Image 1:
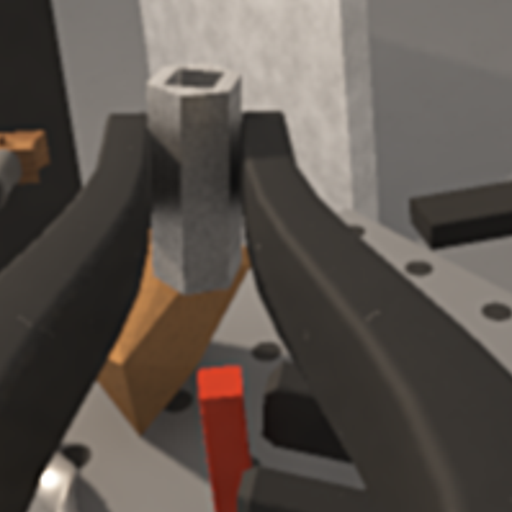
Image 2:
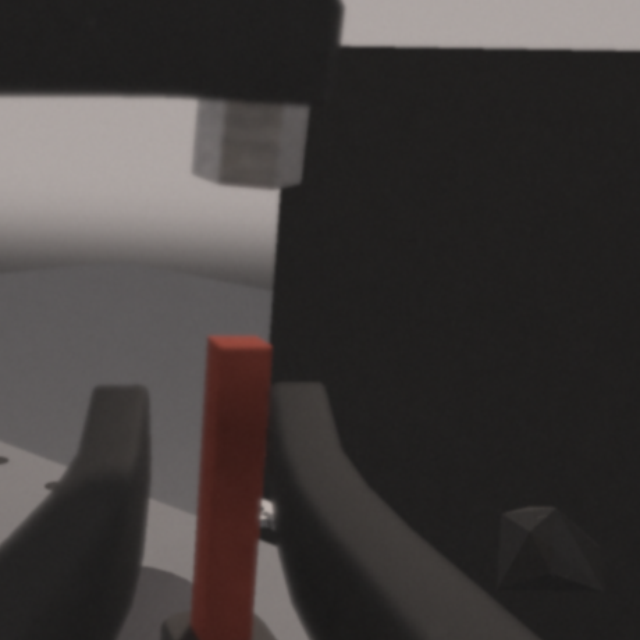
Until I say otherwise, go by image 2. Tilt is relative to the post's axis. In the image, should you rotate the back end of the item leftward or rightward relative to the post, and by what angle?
Leftward, 2°

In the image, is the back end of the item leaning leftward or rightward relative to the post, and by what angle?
Rightward, 2°

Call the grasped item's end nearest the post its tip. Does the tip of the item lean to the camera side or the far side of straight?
It leans to the far side, by 5°.

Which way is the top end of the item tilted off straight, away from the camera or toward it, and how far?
Toward the camera, 5 degrees

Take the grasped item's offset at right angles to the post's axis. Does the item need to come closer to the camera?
Yes.

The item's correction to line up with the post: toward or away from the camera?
Toward

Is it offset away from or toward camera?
Away
